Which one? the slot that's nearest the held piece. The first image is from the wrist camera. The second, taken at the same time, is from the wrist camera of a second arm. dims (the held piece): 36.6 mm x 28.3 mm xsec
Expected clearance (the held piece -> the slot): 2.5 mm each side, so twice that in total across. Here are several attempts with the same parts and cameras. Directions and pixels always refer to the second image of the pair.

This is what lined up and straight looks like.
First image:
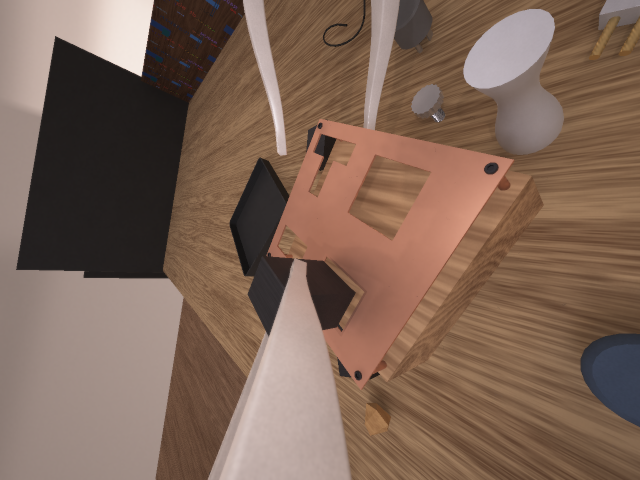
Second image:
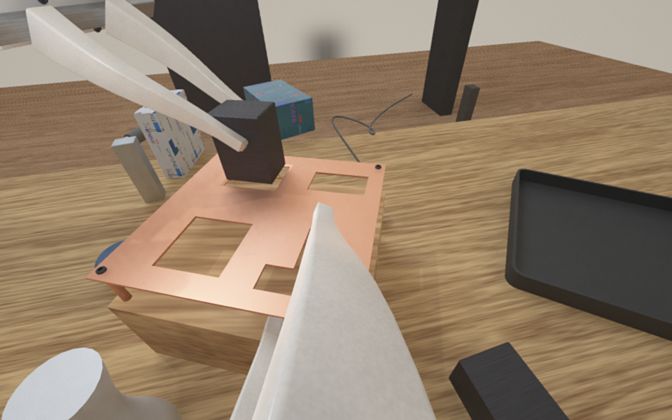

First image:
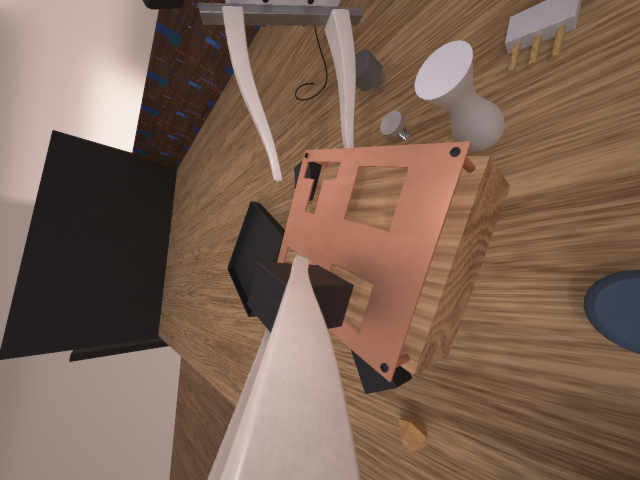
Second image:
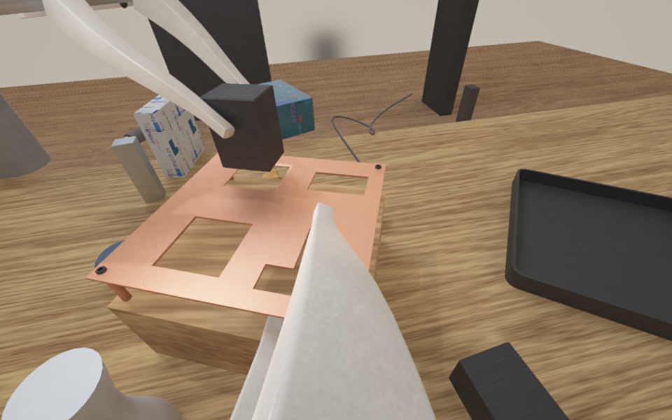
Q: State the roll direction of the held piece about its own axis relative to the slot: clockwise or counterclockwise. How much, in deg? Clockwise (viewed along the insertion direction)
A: 0°
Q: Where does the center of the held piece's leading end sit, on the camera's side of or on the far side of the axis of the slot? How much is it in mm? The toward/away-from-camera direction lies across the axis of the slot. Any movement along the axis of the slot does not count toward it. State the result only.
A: Camera's side, 1 mm

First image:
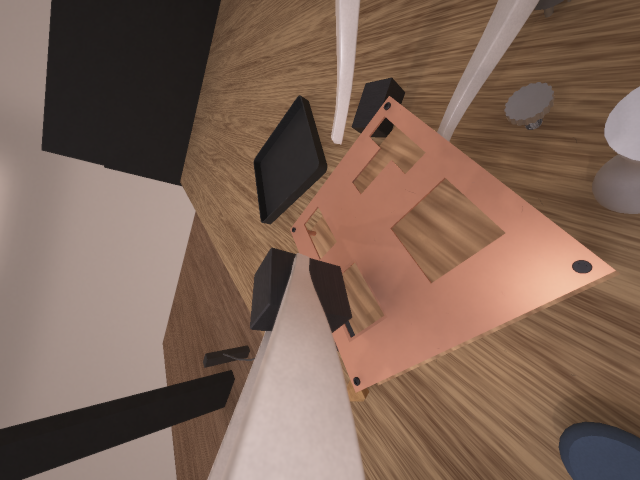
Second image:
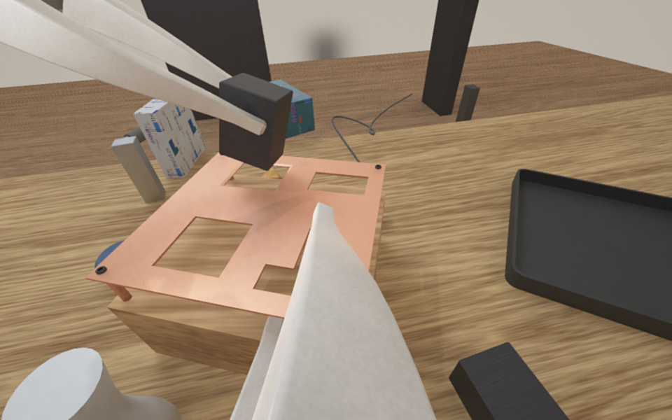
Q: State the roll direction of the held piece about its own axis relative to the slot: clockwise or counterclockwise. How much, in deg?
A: Clockwise, 1°
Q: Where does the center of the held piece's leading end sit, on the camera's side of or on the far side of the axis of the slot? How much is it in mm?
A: 0 mm

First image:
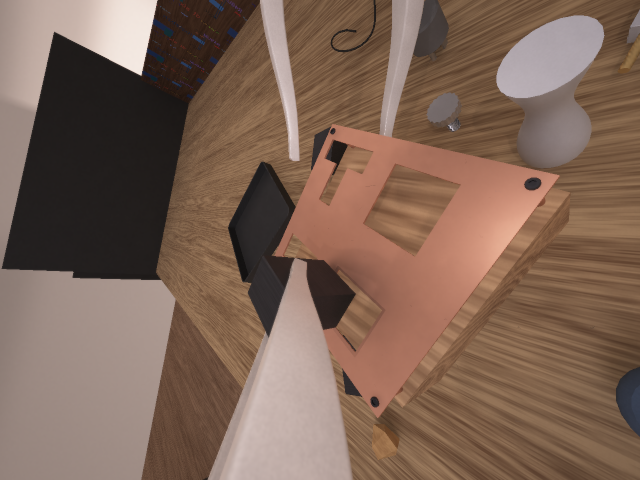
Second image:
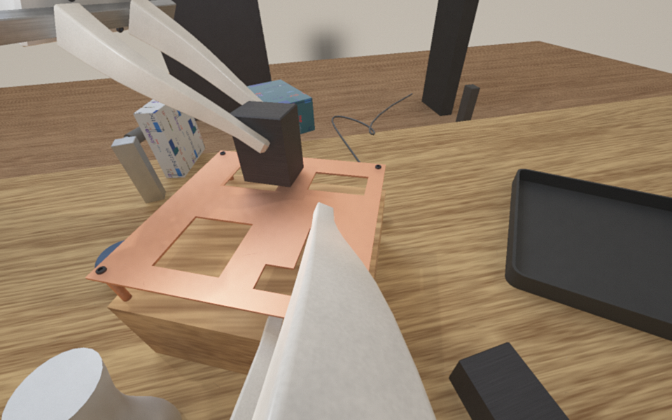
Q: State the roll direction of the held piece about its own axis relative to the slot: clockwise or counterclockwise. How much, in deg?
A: Clockwise, 2°
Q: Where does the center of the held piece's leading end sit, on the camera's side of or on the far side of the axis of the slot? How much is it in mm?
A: Camera's side, 9 mm
